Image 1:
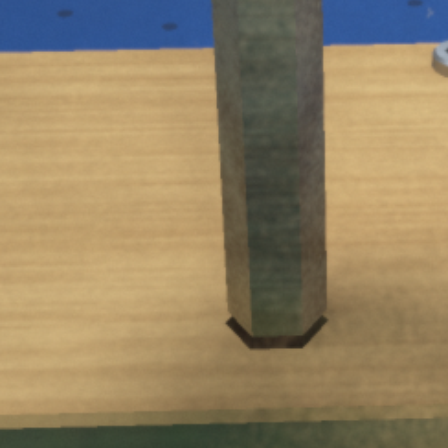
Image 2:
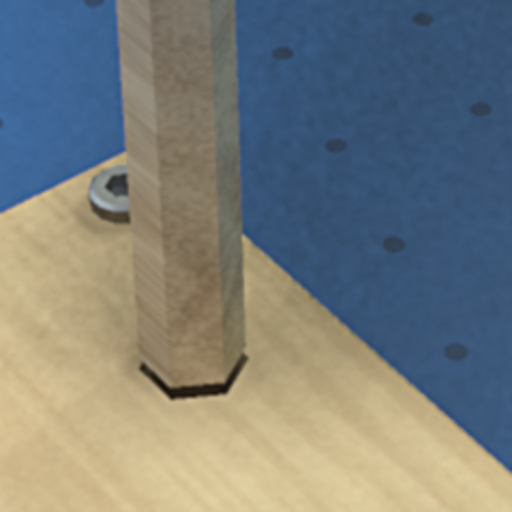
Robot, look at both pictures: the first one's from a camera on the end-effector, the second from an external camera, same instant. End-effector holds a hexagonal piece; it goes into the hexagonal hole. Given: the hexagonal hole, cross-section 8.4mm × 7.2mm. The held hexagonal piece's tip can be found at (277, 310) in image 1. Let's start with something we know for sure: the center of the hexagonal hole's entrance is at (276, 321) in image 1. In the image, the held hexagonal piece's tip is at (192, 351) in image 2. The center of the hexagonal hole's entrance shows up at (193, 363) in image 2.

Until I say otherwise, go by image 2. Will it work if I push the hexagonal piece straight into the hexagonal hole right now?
Yes. It's lined up and straight, so guide it straight in.
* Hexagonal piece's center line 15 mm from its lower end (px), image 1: (272, 149)
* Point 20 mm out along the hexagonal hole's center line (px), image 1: (269, 104)
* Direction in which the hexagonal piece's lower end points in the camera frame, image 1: [0.01, 0.82, 0.57]
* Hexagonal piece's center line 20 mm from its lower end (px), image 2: (182, 147)
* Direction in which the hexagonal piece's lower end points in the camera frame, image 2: [0.04, 0.78, 0.63]
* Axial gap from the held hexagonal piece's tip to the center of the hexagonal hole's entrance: 1.1 mm
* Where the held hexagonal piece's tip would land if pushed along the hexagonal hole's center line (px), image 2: (193, 362)
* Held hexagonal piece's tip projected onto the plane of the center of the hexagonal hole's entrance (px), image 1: (277, 321)
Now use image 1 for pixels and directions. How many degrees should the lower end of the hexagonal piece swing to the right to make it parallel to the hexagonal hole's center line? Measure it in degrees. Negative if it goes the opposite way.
0
